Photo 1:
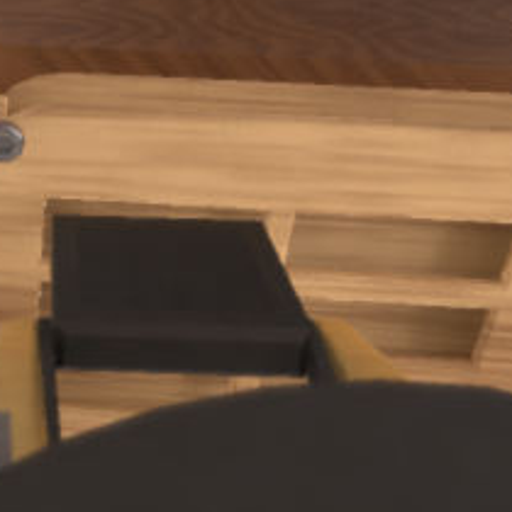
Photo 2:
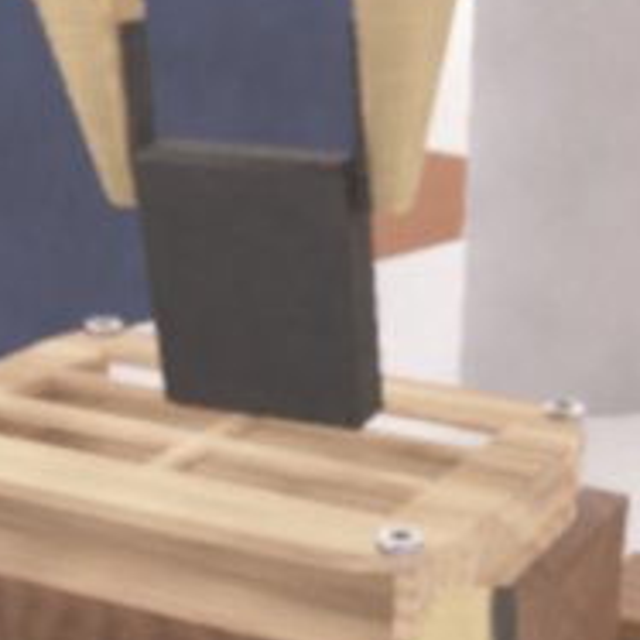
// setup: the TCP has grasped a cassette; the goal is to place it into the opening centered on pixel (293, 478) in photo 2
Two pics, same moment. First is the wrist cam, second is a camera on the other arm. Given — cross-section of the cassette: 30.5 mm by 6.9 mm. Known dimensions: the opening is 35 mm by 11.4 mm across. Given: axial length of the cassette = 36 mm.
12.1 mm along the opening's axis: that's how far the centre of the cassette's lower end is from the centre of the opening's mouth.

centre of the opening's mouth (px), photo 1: (150, 236)
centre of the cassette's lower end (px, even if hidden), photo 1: (153, 235)
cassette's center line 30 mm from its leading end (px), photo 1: (175, 330)
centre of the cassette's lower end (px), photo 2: (274, 413)
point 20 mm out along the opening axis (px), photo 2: (294, 343)
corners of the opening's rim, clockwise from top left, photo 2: (167, 468), (208, 445), (420, 488), (386, 514)
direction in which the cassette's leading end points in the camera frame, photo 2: [0.04, 0.85, 0.52]
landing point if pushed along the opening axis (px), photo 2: (274, 495)
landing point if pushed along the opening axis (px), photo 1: (150, 197)
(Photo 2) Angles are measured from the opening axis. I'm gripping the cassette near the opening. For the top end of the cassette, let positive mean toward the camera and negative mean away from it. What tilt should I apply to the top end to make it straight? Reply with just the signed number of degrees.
-5
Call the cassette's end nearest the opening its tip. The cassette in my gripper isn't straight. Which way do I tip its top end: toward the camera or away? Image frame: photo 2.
Away from the camera.
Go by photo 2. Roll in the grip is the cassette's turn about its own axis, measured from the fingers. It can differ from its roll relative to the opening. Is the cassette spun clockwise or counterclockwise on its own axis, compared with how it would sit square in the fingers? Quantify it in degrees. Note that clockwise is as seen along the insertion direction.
clockwise, 1 degree
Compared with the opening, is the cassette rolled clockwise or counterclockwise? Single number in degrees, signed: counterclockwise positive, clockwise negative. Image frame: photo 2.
1
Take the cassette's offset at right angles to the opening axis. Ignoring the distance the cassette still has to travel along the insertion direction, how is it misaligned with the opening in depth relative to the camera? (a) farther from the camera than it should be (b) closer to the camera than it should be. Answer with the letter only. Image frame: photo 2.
b
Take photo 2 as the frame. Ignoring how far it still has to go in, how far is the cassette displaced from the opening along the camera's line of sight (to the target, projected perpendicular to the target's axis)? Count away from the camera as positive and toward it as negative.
-6.7 mm
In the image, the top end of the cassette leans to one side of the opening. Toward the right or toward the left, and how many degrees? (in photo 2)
Toward the left, 5°
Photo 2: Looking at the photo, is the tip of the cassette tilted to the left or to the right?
To the right.
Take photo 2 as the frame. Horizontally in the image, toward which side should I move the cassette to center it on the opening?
The right.
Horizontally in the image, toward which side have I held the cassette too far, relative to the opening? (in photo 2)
The left.
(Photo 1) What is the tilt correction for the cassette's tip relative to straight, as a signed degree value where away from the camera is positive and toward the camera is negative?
-7°
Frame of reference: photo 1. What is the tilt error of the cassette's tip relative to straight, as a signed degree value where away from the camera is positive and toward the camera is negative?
+7°
